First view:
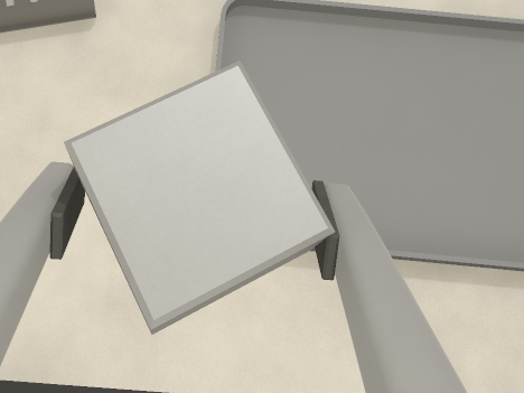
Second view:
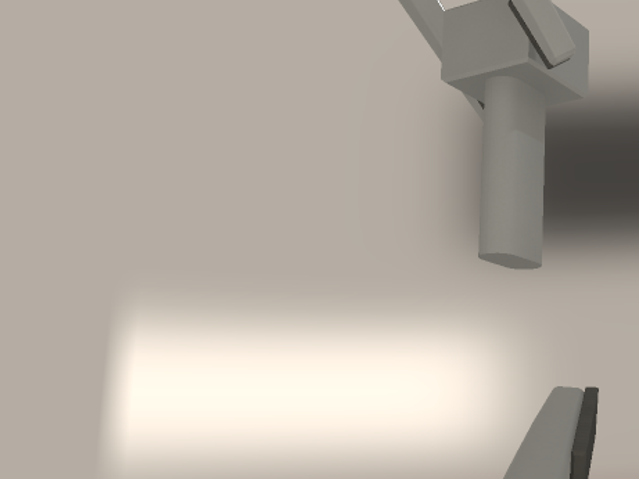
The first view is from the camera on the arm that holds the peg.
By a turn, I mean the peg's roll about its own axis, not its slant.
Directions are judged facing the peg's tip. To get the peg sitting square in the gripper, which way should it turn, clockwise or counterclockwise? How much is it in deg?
Counterclockwise, 31°

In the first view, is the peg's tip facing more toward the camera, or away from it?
Away
